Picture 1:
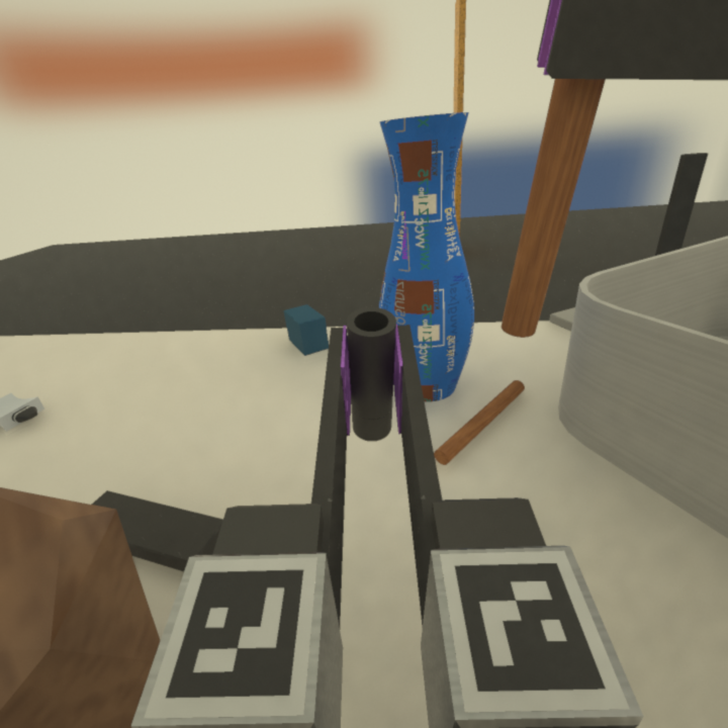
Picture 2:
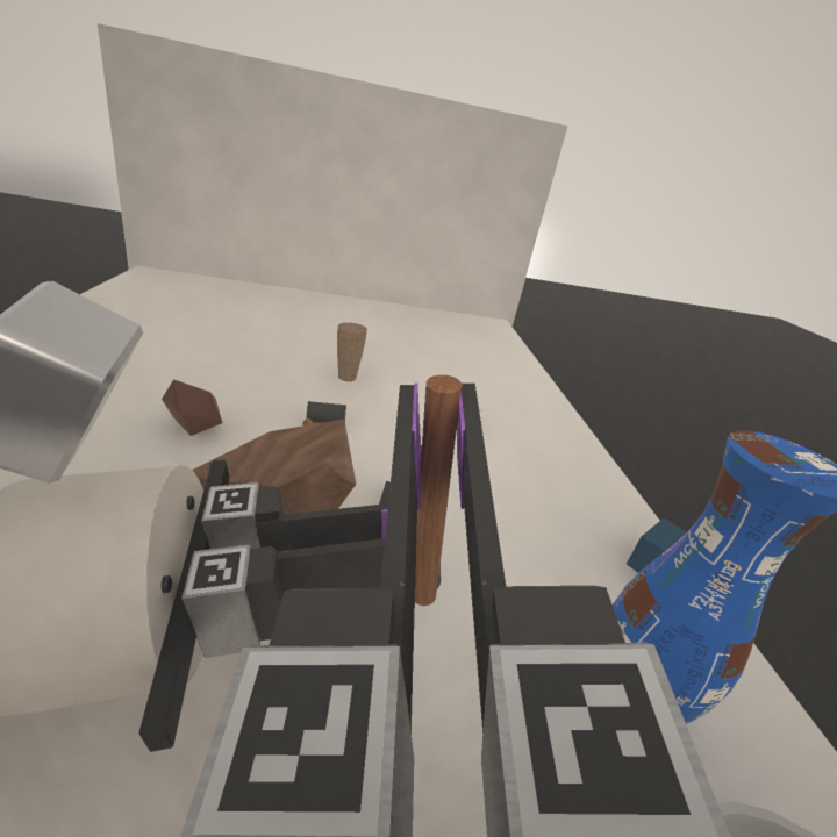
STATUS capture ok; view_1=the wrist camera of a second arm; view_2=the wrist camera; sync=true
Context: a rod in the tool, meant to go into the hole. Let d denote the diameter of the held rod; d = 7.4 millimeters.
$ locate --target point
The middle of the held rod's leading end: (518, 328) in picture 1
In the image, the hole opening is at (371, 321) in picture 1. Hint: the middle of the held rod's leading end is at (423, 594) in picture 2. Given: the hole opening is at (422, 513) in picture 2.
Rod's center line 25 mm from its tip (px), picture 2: (429, 536)
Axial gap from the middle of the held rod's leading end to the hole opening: 1.6 mm

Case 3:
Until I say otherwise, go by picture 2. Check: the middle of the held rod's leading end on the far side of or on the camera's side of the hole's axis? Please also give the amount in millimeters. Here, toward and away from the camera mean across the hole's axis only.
33.1 mm to the camera's side

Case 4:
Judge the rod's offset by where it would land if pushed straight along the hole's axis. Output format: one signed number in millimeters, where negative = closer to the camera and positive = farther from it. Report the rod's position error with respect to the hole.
-33.1
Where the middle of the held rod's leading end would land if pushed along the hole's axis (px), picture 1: (516, 334)
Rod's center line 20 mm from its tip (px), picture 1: (539, 240)

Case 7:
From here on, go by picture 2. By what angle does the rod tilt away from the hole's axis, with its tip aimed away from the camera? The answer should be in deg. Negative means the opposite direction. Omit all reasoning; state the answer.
-1
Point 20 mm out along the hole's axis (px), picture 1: (370, 241)
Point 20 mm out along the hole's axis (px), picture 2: (419, 470)
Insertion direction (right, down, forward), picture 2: [0.05, 0.81, 0.58]
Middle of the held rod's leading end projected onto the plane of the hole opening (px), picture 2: (423, 597)

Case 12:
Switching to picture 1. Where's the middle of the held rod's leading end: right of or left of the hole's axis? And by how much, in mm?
33.1 mm right

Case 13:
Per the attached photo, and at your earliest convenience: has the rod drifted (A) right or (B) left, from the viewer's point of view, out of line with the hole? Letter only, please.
A
